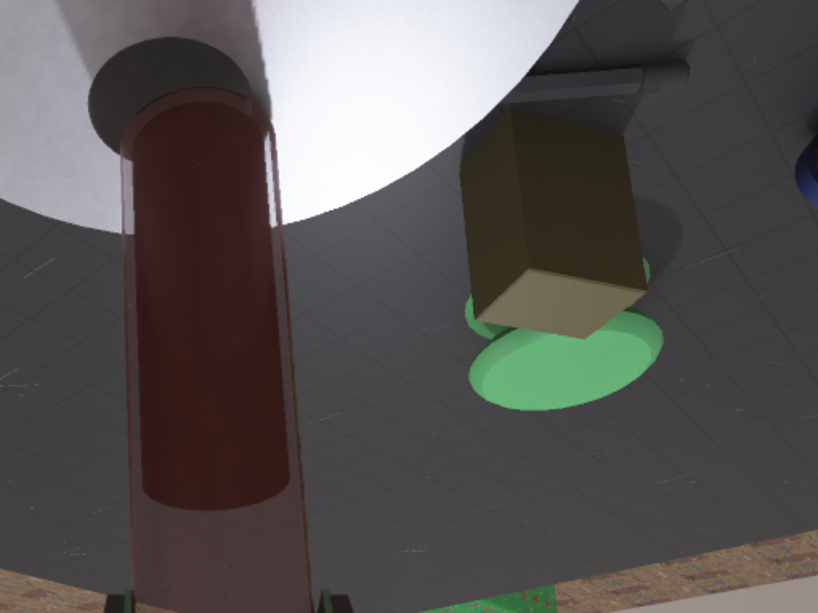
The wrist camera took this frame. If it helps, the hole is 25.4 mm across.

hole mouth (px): [170, 109]
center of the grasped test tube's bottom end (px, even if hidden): [197, 145]
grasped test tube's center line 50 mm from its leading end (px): [213, 432]
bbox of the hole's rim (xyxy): [88, 37, 252, 169]
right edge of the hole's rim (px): [252, 107]
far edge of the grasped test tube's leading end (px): [196, 195]
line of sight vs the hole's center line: 45.8°
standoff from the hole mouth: 1.9 mm
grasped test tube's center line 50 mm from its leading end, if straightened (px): [200, 432]
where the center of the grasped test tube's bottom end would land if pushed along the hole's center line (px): [197, 135]

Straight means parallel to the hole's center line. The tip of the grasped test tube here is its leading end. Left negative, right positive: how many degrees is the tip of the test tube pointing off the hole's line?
-2.1°

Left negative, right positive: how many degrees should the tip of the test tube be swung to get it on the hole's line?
2.1°

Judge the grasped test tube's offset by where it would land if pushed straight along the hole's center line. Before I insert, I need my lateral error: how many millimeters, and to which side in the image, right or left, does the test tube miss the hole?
4.3 mm, right

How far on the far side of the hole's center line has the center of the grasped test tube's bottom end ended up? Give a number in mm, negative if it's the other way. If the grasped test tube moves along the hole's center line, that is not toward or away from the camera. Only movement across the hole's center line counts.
5.5

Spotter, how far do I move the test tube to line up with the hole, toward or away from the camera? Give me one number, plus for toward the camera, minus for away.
+5.5 mm
